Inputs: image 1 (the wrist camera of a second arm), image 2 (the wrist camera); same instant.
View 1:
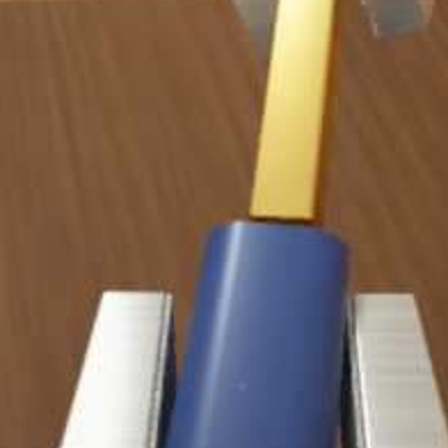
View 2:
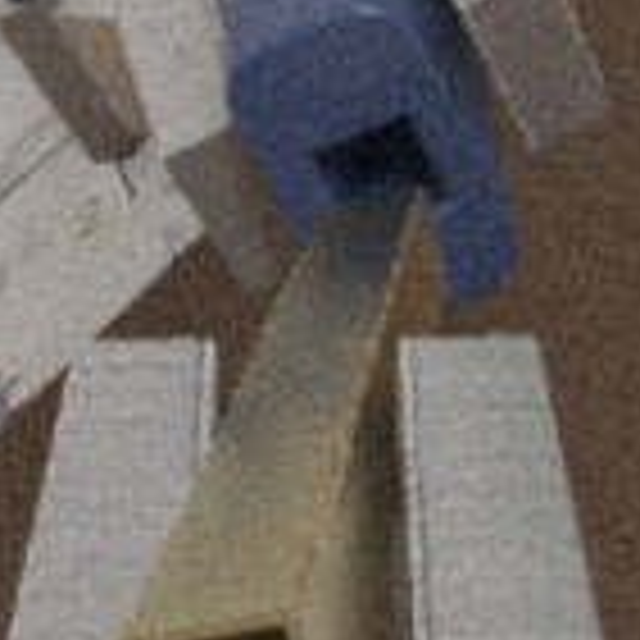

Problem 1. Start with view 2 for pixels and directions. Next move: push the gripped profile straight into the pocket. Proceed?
No. Swing the gripped profile's tail end 7 degrees right and 16 degrees away from the camera, pivoting on its leading end. Twist it 10 degrees counterclockwise, as seen from its tail end. Then slide it straight in.
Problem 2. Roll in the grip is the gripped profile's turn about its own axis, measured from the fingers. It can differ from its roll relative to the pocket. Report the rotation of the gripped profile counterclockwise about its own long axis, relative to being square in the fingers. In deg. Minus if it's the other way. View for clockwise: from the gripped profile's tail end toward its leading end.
14
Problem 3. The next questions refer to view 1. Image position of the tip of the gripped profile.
(286, 227)
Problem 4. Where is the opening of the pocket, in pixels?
(276, 295)
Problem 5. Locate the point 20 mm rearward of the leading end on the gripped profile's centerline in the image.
(299, 110)
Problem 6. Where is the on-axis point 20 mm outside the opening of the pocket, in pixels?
(291, 186)
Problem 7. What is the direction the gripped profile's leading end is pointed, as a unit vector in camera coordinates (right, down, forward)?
[-0.11, 0.87, -0.47]
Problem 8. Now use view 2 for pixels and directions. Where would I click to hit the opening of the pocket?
(380, 182)
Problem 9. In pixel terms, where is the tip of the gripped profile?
(383, 249)
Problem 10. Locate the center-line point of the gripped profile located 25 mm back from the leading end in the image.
(352, 340)
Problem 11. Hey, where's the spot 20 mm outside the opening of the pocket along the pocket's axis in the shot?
(387, 299)
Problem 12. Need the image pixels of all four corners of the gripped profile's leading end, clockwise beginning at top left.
(318, 208), (423, 185), (448, 290), (344, 312)
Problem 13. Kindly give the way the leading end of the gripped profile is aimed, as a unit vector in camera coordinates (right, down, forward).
[0.10, -0.08, 0.99]
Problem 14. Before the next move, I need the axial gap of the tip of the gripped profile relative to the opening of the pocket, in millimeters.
12.0 mm
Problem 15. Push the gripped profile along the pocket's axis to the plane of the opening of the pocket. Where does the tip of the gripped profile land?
(379, 182)
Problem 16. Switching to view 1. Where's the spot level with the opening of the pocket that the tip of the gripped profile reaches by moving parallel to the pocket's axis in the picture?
(277, 294)
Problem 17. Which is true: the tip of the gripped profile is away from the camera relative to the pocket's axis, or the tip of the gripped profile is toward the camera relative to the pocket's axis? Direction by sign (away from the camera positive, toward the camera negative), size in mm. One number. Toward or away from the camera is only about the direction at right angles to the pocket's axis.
-0.1
